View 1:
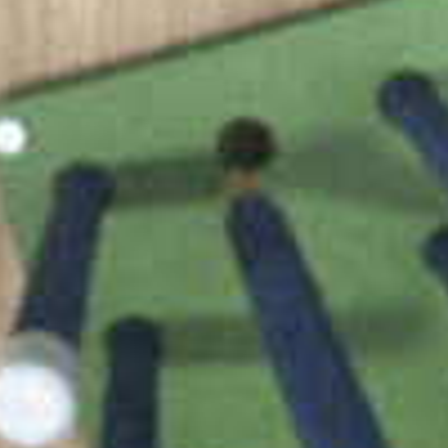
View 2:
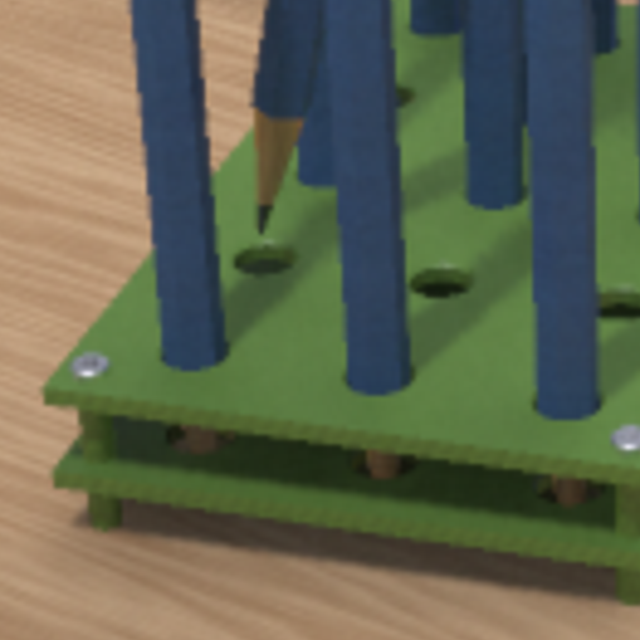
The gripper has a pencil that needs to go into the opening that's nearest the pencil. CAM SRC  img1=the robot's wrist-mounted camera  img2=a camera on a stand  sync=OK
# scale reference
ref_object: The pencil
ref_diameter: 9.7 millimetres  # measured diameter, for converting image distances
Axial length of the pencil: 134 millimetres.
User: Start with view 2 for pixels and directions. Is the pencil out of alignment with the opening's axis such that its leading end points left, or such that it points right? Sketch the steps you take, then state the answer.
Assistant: Leading end at (260, 232)
30 mm back along its center line: (286, 68)
If it were straight, that would be at (248, 64)
The difference has a component of 38.3 px right
At about 6.51 px/mm, that's 38.3 / 6.51 = 5.9 mm
Its rear end leans asin(5.9 / 30) = 11° that way, so its leading end points left
So: Left

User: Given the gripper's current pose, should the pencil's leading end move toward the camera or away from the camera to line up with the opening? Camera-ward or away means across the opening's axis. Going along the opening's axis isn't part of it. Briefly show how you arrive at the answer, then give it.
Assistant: Leading end at (260, 232), opening at (264, 257)
Gap along the axis ≈ 6.5 mm
Pushed straight in, it lands at (263, 267)
Its miss has a component of 9.5 px toward the camera
Scale that way ≈ 3.06 px/mm
Offset = 9.5 / 3.06 = 3.1 mm
So: Away
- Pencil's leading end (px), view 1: (232, 163)
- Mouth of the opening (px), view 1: (245, 146)
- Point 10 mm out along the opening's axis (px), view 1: (248, 157)
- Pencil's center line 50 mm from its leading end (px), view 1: (282, 292)
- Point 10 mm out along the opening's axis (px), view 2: (260, 203)
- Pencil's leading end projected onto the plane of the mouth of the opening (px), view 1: (231, 156)

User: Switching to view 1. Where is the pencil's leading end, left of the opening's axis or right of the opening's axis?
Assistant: Left
